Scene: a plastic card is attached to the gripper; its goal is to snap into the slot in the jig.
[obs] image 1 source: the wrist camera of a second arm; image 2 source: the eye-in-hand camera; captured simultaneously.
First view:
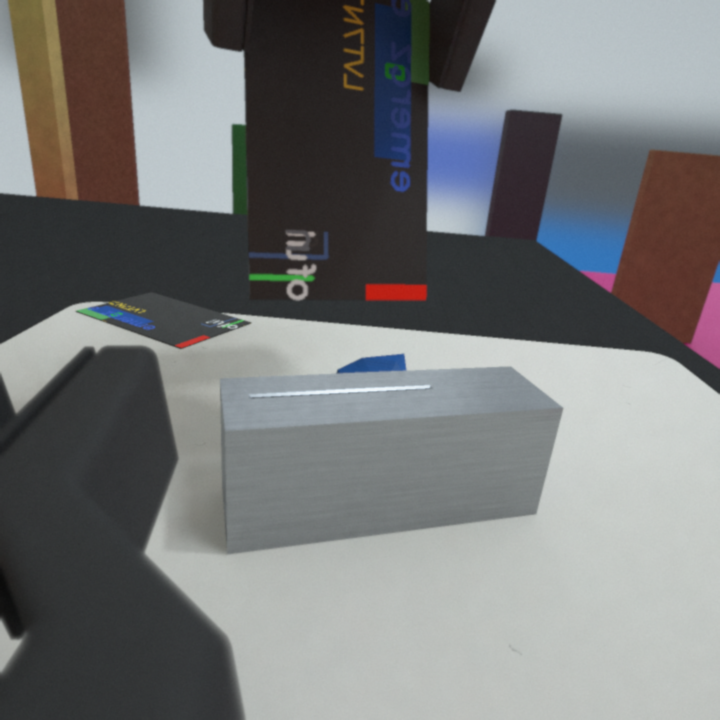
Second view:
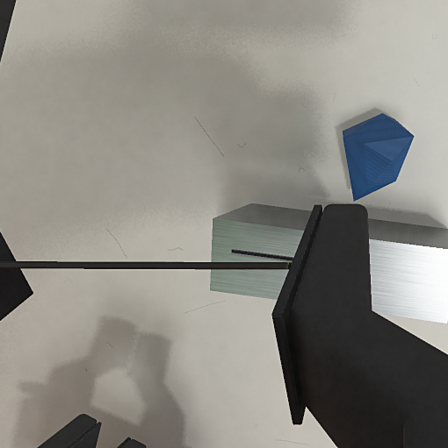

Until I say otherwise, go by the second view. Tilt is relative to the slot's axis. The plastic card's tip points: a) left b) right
a
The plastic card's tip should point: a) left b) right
b
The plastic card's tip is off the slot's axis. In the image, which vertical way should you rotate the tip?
Up
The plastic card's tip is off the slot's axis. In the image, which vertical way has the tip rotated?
Down
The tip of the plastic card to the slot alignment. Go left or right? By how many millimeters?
Left, 0.3 mm
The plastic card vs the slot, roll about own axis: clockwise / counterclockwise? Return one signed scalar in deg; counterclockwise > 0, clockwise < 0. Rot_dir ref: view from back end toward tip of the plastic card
7
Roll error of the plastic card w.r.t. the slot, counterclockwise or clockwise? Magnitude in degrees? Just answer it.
Counterclockwise, 7°
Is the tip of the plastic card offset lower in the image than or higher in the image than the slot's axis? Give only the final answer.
Higher
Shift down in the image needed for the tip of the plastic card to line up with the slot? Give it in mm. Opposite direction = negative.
6.8
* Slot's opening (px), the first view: x=344, y=391
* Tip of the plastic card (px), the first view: x=343, y=300
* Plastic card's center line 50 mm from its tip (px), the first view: x=342, y=118
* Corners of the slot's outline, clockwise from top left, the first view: x=254, y=395, x=426, y=386, x=427, y=388, x=255, y=397
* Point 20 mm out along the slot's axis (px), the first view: x=349, y=327
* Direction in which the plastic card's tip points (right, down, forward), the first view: [0.00, 0.99, 0.11]
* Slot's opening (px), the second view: x=297, y=260
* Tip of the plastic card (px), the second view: x=275, y=263
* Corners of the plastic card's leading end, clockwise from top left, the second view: x=199, y=261, x=352, y=262, x=352, y=265, x=199, y=264
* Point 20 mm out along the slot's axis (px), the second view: x=281, y=277
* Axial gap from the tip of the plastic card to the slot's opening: 25.8 mm
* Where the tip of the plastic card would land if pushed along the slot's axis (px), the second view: x=297, y=244
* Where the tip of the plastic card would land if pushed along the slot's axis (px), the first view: x=337, y=381
